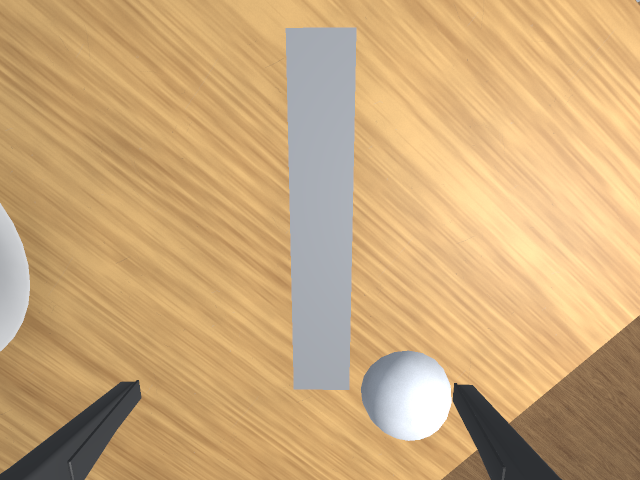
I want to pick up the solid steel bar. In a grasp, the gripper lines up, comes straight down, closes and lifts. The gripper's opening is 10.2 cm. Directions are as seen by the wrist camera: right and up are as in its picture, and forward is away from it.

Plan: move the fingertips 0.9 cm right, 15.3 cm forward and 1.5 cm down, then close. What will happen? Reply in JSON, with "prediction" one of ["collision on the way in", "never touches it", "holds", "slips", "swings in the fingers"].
{"prediction": "swings in the fingers"}

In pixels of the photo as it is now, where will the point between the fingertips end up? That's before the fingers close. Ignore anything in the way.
[321, 323]

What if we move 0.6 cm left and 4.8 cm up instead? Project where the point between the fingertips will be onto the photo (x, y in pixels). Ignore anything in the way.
[276, 243]

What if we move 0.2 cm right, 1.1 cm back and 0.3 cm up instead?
[299, 396]

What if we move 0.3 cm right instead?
[304, 390]

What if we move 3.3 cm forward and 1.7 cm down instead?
[301, 396]

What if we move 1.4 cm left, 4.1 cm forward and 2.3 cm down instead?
[269, 401]

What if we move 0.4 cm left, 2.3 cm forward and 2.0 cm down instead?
[288, 415]

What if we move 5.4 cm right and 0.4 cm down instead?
[461, 402]

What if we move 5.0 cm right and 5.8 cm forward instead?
[404, 340]
